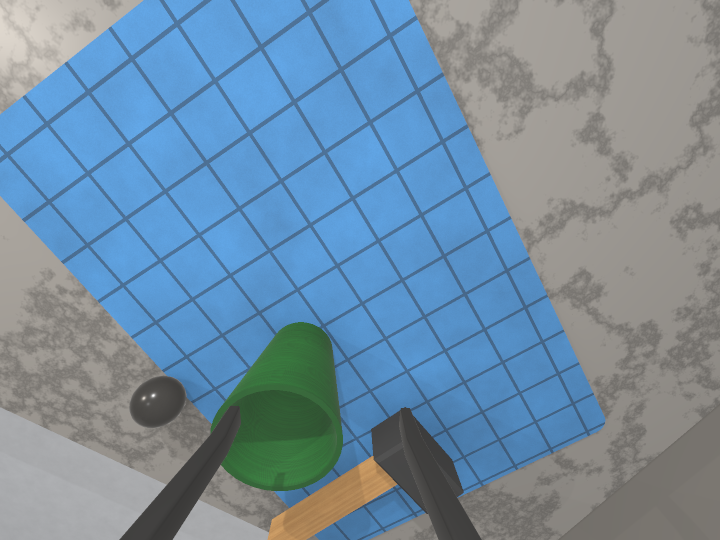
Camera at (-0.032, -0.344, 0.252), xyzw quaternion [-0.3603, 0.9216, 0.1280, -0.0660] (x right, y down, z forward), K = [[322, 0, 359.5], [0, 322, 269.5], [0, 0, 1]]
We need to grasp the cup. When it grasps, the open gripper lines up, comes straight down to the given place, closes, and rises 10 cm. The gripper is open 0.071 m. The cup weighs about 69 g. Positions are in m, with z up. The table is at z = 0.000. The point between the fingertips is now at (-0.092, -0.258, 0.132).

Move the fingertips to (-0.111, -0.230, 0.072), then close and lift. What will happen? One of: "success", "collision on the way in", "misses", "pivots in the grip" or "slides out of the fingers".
success
